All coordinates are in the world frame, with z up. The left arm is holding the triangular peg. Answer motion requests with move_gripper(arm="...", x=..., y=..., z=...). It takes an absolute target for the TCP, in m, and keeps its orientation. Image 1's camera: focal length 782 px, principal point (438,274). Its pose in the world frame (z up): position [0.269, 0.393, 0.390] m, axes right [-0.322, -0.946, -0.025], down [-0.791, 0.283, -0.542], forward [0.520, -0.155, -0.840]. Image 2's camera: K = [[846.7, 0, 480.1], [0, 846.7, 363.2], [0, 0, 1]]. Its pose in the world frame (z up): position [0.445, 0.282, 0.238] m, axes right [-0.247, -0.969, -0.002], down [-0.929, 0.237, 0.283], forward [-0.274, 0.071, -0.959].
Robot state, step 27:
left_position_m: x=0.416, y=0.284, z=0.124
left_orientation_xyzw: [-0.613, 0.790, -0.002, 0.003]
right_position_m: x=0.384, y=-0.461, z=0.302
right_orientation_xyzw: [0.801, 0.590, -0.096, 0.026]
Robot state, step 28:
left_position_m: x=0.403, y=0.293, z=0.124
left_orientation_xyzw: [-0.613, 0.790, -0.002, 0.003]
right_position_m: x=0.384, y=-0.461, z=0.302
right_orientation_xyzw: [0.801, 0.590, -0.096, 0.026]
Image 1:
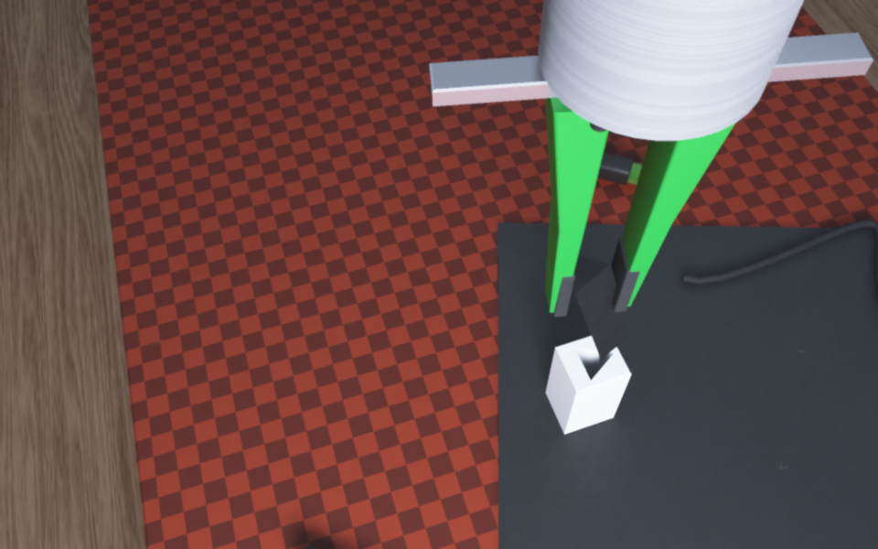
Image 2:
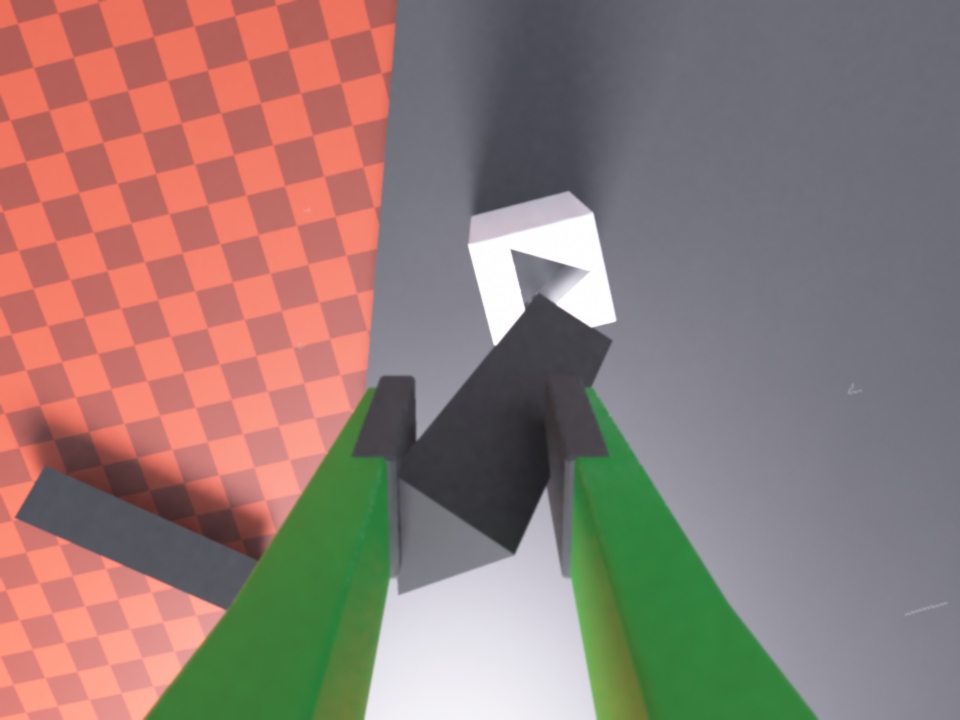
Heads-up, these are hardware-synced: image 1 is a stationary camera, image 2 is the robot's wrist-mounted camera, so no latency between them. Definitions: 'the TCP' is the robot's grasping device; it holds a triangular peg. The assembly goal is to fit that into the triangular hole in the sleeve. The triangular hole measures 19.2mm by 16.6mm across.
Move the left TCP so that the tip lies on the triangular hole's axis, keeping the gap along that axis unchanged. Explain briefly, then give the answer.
Now at x=0.403, y=0.293, z=0.124
Move by x=0.005, y=0.001, z=0.000
x: 0.403 + 0.005 = 0.408
y: 0.293 + 0.001 = 0.294
z: 0.124 + 0.000 = 0.124
Answer: move_gripper(arm="left", x=0.408, y=0.294, z=0.124)
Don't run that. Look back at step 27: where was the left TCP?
x=0.416, y=0.284, z=0.124
